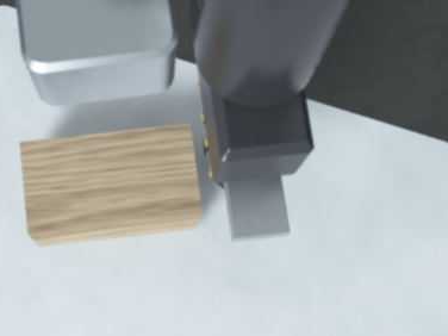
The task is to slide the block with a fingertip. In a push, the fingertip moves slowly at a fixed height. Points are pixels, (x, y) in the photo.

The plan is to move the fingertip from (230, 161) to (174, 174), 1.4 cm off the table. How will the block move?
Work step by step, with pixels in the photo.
In the photo, it goes mostly left.
The center of mass is at (111, 187).
The push's line passes through the center of mass.
Pushing left, through the center of mass, slides it with almost no turn.
Answer: It slides along with almost no turn.
